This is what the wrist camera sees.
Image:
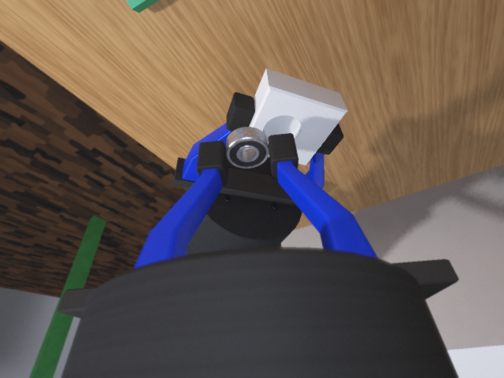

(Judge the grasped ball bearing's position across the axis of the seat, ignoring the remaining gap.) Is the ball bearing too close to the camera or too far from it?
Too close

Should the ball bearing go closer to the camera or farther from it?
Farther

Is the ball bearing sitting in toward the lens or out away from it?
in

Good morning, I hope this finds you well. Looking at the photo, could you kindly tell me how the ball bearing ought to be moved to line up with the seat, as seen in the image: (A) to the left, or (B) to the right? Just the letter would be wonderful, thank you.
B

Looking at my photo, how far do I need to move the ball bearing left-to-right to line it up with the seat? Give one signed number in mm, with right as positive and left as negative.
+17.5 mm

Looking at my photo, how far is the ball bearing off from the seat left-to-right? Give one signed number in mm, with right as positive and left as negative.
-17.5 mm
